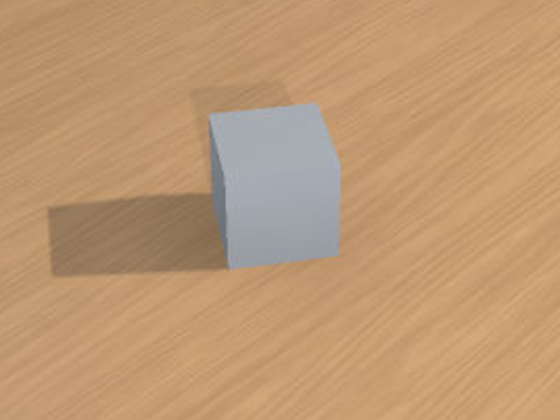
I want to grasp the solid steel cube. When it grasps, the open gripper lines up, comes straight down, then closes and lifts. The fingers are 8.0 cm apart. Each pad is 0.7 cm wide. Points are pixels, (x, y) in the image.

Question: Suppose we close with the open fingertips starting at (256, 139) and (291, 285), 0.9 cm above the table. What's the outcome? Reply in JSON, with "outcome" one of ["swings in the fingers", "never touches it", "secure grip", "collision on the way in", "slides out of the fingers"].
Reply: {"outcome": "secure grip"}
